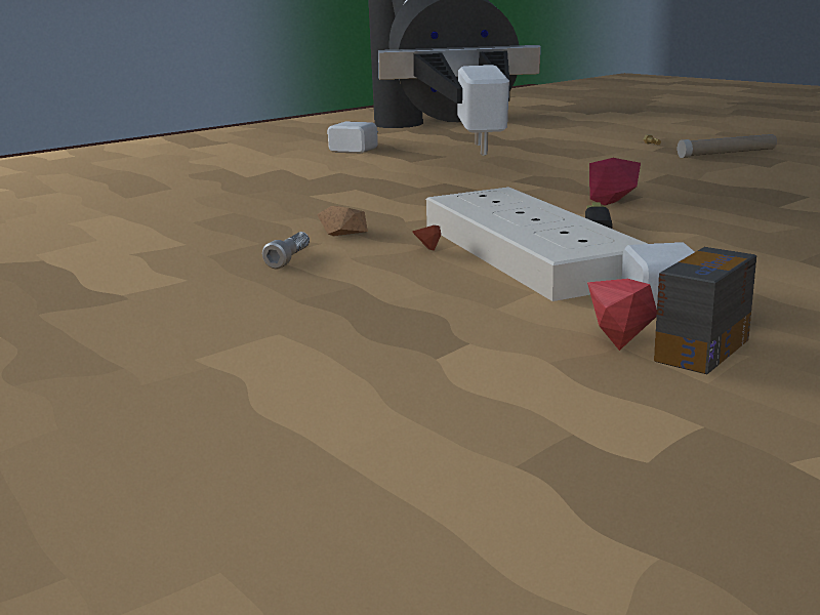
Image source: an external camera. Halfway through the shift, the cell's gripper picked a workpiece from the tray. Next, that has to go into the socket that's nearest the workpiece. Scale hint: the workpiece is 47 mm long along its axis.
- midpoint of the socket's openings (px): (489, 198)
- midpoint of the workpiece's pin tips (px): (481, 149)
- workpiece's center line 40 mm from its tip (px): (482, 84)
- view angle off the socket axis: 77°
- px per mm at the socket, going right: 1.6
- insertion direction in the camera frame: [0.04, 0.94, 0.34]
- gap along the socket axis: 33 mm
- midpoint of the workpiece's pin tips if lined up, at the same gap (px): (488, 147)
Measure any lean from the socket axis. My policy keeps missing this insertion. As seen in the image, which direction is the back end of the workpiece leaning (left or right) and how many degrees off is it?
Right, 2 degrees
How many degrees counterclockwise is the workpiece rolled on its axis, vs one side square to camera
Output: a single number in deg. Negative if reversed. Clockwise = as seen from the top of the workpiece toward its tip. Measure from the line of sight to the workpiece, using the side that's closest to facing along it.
11
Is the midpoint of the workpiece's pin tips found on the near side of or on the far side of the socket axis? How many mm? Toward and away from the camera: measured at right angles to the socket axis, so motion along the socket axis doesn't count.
Hard to tell from this view: somewhere between 11 mm to the near side and 2 mm to the far side. I'd look again from closer, or from another side.
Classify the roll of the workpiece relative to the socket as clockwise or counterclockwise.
clockwise
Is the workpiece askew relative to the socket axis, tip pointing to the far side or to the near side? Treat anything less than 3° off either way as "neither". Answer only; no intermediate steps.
far side
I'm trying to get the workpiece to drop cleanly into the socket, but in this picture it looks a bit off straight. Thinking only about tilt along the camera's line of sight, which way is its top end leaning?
Toward the camera
